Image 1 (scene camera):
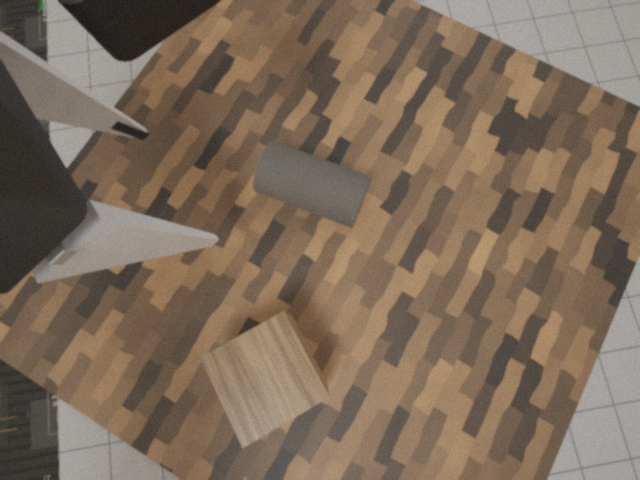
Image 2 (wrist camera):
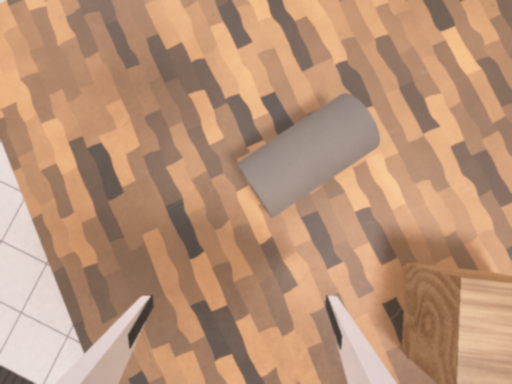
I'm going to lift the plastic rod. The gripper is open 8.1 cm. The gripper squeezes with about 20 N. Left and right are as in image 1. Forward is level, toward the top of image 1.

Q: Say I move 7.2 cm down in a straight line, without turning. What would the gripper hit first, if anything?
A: The table
